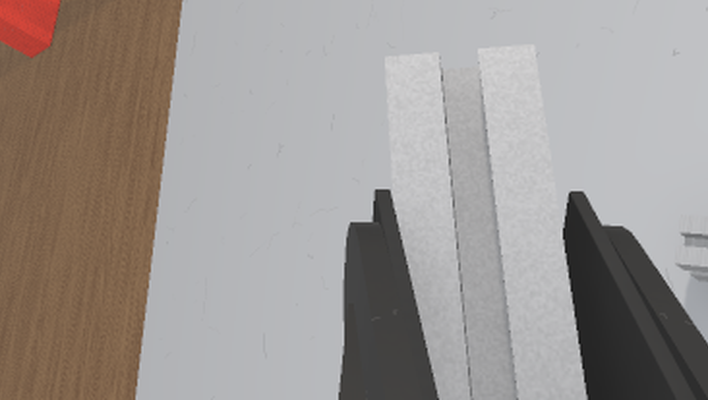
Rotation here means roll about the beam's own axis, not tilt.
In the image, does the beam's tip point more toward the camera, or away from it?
away
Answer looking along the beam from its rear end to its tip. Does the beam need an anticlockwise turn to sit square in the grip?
no
